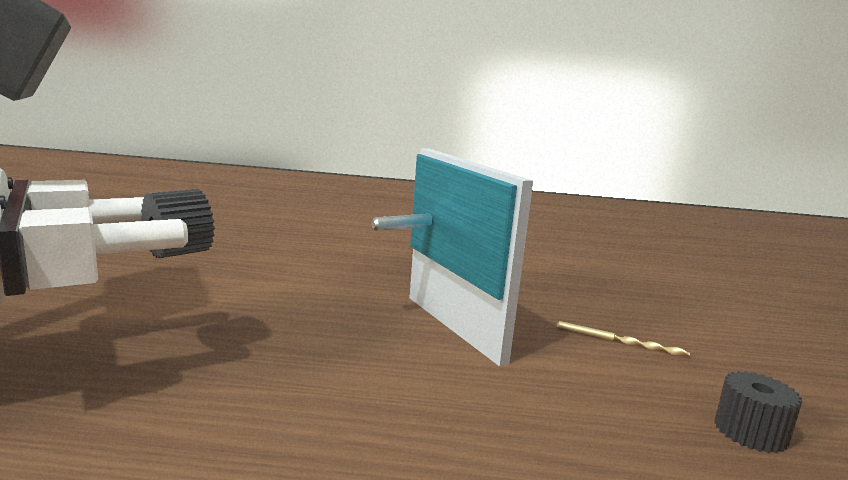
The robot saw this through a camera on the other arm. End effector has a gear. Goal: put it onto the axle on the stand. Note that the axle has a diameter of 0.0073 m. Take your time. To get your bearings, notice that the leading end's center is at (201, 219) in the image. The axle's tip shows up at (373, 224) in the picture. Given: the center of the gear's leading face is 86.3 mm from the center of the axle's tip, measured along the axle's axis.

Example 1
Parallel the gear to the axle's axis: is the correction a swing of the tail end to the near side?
no
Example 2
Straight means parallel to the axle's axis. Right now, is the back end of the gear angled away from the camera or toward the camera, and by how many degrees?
Toward the camera, 12 degrees
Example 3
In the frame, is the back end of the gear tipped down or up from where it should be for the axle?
down
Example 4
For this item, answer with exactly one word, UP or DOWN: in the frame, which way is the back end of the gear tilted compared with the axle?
DOWN
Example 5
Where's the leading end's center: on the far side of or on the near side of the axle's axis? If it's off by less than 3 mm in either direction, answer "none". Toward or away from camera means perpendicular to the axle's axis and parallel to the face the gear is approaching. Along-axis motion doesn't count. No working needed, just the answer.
none
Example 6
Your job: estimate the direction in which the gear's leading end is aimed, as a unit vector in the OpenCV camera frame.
[0.73, -0.15, 0.67]
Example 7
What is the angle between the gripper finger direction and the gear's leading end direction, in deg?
13°
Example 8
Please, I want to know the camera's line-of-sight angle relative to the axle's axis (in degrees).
65°
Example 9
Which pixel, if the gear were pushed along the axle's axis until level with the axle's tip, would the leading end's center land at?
(370, 209)
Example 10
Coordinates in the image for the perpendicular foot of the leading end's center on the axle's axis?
(203, 237)
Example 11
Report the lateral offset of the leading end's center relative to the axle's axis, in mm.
8.3 mm
